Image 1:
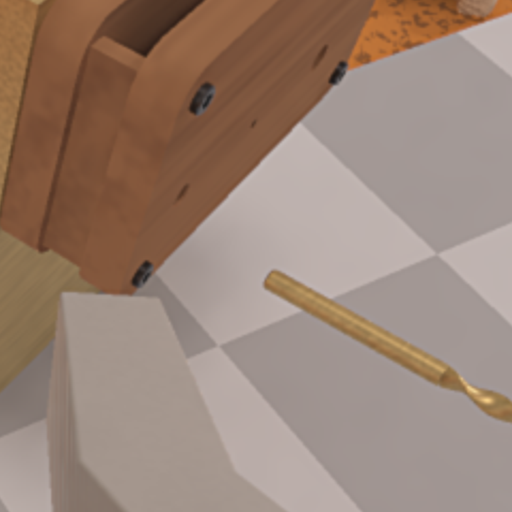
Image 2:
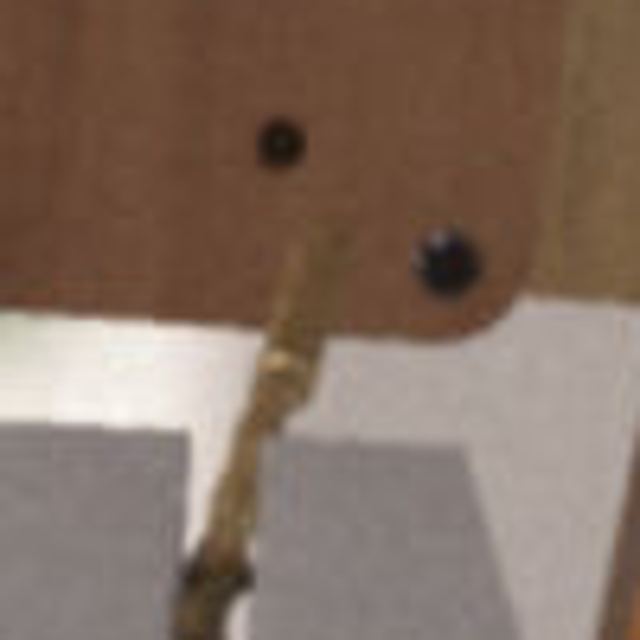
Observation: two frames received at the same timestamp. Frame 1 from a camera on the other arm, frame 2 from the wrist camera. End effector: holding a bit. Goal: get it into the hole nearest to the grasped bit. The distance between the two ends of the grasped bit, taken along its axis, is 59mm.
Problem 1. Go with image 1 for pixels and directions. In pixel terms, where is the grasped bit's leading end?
[268, 278]
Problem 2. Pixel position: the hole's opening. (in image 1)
[181, 195]
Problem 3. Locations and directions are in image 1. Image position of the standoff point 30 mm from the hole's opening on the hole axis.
[370, 301]
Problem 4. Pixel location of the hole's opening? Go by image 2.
[281, 146]
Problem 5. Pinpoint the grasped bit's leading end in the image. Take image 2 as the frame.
[326, 245]
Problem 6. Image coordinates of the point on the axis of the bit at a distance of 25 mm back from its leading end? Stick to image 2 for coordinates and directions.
[285, 377]
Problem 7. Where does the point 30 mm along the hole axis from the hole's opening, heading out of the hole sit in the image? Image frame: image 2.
[282, 237]
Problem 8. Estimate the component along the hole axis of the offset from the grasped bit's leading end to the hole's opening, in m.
0.0169
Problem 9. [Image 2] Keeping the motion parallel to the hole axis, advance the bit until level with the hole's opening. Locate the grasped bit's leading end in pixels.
[322, 193]
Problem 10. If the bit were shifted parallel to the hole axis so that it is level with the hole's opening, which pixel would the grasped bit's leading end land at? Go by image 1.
[166, 219]
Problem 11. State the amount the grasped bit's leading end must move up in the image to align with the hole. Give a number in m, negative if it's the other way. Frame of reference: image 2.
0.0030
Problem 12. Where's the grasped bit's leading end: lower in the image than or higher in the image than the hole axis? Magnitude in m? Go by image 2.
0.0030 m lower
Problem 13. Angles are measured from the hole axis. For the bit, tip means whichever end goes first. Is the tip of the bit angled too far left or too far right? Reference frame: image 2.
Too far right
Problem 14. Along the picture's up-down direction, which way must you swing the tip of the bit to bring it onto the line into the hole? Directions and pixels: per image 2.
Downward
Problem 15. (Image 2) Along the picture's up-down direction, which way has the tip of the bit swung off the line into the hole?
Upward
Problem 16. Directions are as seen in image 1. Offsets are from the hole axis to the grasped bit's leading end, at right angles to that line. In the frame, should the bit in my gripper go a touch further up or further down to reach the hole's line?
up
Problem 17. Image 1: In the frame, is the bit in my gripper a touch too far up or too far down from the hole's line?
down
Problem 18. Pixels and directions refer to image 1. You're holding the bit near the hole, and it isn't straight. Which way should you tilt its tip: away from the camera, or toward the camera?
toward
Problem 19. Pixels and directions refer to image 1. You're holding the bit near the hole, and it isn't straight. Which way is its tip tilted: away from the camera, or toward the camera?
away
